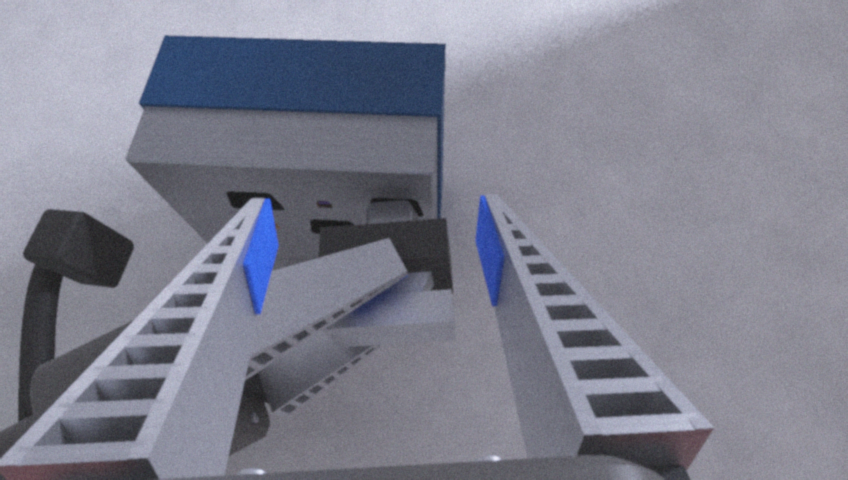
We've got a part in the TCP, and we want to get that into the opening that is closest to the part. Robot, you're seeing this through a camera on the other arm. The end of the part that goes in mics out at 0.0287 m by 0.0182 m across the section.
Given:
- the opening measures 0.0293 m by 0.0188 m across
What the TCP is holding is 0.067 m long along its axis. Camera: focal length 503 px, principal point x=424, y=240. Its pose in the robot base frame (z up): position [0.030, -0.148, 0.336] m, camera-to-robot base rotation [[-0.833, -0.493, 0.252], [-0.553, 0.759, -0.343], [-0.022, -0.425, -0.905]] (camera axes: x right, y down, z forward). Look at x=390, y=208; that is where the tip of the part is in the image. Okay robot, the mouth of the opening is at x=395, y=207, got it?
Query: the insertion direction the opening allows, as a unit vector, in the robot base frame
[0.50, -0.87, 0.00]
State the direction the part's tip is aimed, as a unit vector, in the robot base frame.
[0.58, -0.81, 0.01]
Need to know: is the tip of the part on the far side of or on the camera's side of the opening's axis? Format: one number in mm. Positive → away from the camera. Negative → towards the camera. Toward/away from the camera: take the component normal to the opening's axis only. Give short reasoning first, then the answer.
Tip at x=390, y=208, opening at x=395, y=207
Gap along the axis ≈ 4.2 mm
Pushed straight in, it lands at x=391, y=201
Its miss has a component of 5.6 px towards the camera
Scale that way ≈ 0.91 px/mm
Offset = 5.6 / 0.91 = 6.2 mm
So: -6.2
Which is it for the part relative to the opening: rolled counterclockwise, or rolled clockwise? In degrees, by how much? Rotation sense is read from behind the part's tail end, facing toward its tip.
4° counterclockwise
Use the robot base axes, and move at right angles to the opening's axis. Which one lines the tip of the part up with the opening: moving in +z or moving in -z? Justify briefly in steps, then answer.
Move right ≈ 2.3 mm, along [-0.86, -0.50, -0.13]
Move away from the camera ≈ 6.1 mm, along [0.11, 0.06, -0.99]
z: 2.3 × -0.13 + 6.1 × -0.99 = -6.3 mm
So: -z
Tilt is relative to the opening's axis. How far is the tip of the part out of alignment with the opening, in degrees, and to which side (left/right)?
6 degrees, left
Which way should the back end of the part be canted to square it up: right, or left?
It should be canted left.
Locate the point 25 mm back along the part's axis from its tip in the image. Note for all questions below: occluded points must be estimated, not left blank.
x=391, y=252
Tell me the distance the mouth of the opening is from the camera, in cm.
27.0 cm
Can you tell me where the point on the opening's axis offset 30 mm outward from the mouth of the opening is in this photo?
x=390, y=259
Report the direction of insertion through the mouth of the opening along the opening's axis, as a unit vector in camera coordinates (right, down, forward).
[0.06, -0.90, 0.42]
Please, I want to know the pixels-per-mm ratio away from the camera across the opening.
0.9
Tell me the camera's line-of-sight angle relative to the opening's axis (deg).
62
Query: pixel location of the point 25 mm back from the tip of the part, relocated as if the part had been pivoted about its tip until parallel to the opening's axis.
x=386, y=252
